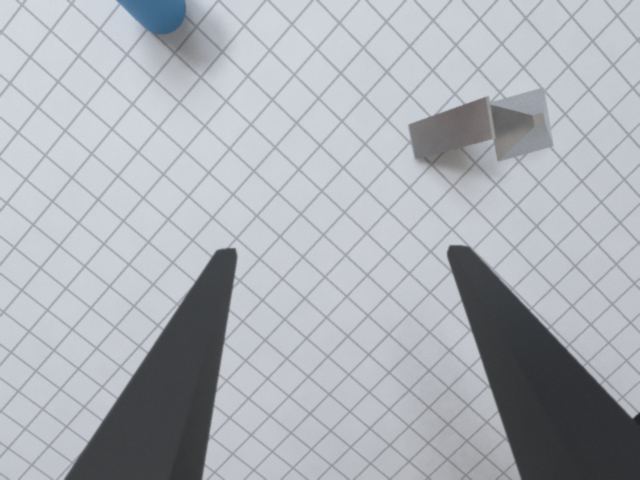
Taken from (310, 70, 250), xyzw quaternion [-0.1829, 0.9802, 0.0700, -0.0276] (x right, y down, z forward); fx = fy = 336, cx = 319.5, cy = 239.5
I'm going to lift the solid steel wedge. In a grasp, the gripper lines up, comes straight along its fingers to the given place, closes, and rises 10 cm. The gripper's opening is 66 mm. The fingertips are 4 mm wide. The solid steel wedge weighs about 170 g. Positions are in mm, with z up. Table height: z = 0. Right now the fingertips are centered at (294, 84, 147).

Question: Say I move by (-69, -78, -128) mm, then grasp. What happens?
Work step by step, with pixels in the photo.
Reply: Open fingertips: (413, 147) and (509, 146)
Their height above the table: 19 mm
Way in: clear.
The fingers overlap it by 6 mm from their tips.
They meet a corner or a slope.
That's too steep for friction to hold.
Answer: It slips out as the fingers close.
